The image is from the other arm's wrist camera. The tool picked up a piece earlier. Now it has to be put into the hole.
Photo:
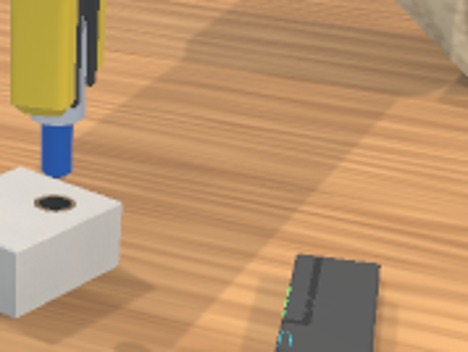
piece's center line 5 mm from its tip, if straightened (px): [57, 146]
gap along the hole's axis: 1.10 cm
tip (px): [56, 173]
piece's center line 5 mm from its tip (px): [57, 147]
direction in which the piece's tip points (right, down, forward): [0.00, 0.80, 0.60]
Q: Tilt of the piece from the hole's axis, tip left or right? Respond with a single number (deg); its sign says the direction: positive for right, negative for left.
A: 0.9
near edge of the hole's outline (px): [54, 210]
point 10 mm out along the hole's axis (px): [56, 153]
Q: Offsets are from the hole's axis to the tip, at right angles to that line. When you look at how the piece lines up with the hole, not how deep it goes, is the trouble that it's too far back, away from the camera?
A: No
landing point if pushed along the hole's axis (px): [55, 230]
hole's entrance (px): [54, 203]
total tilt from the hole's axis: 3.5 deg
